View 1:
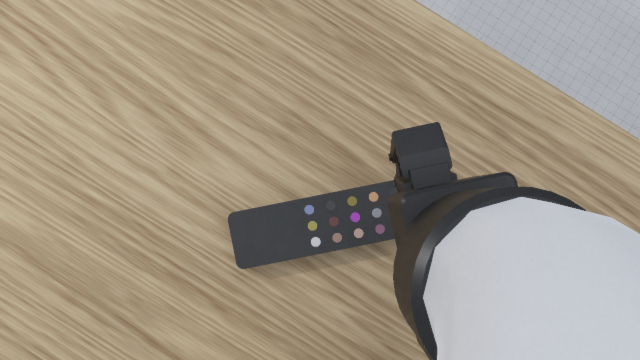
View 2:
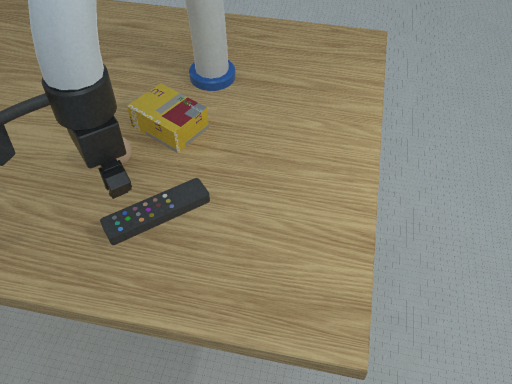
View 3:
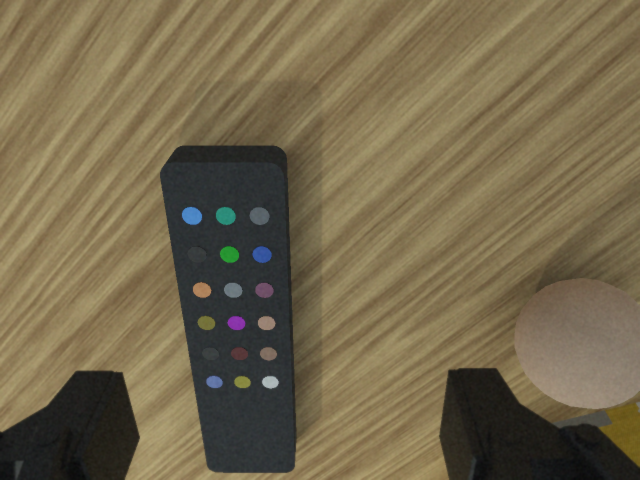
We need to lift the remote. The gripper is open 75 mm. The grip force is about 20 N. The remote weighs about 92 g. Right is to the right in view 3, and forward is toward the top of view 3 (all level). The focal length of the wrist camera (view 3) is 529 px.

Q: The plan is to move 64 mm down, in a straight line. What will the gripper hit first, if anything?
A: Nothing
